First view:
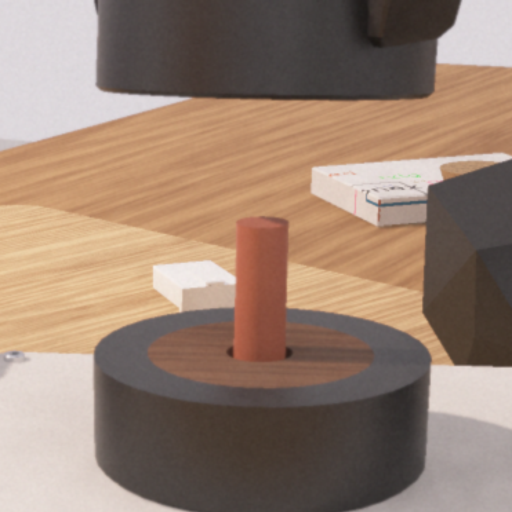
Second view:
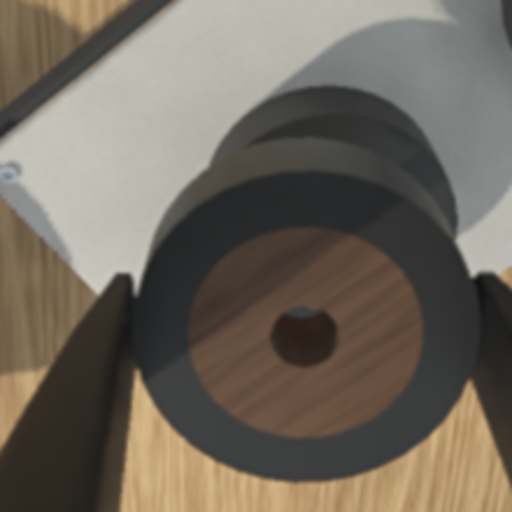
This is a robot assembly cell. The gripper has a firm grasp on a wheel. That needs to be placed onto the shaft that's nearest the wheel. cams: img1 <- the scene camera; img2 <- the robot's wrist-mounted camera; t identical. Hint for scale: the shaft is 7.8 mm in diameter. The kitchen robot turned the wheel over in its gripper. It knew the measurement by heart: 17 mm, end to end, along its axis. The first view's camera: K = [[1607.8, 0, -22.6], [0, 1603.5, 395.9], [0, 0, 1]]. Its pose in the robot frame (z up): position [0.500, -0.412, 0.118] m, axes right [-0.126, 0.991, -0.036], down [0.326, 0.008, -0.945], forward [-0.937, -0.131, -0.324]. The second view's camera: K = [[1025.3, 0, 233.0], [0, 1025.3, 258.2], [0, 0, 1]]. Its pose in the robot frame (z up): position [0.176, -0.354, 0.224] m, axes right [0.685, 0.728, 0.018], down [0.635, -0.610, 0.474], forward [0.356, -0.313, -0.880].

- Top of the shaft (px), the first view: (262, 222)
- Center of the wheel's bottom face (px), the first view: (261, 93)
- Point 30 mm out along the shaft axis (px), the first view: (267, 18)
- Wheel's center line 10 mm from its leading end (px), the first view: (265, 27)
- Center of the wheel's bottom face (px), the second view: (301, 288)
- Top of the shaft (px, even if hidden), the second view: (341, 286)
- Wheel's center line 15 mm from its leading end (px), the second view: (304, 329)
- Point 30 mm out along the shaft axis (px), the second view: (362, 381)
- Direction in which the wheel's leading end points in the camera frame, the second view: [0.03, -0.38, 0.92]
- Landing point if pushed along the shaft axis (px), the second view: (293, 240)
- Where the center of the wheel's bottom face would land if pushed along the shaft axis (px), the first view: (259, 203)
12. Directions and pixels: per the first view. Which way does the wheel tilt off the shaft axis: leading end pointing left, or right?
Left
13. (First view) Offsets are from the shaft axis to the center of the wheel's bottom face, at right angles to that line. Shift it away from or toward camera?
Toward
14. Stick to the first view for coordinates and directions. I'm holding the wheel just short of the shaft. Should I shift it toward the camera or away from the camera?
I should shift it toward the camera.
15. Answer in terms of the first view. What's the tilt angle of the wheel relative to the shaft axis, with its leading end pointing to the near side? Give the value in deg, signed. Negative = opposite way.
+6
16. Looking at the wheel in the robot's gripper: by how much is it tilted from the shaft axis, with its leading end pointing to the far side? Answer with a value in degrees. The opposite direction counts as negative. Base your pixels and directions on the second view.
+6
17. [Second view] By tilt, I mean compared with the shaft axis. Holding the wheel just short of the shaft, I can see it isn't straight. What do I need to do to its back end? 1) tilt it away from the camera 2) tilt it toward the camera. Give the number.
1
